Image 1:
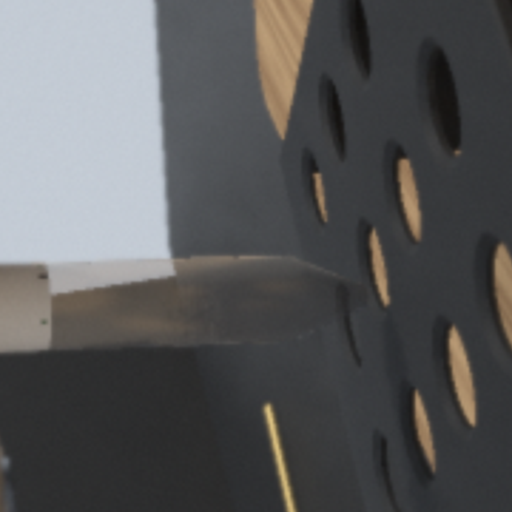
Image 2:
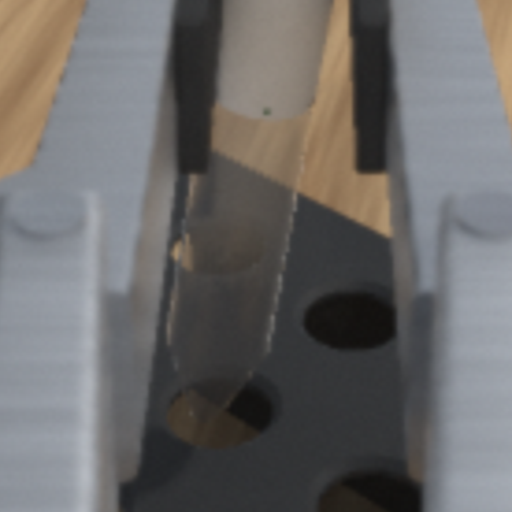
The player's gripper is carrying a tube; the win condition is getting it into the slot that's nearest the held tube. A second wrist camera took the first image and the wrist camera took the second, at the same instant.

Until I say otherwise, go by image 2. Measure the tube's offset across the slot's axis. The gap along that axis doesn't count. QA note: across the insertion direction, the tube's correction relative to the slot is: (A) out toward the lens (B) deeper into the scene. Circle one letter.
B
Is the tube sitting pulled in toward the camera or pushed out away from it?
Pulled in toward the camera, 4 mm.
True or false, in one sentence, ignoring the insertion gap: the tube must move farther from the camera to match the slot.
True, it must move farther from the camera.
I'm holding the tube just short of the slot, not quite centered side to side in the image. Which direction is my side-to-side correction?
Rightward.
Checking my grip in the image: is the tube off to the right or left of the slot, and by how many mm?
Left, 2 mm
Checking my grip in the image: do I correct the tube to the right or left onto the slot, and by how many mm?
Right, 2 mm
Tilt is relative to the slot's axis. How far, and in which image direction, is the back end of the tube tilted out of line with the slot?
9° to the right
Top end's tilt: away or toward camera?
toward
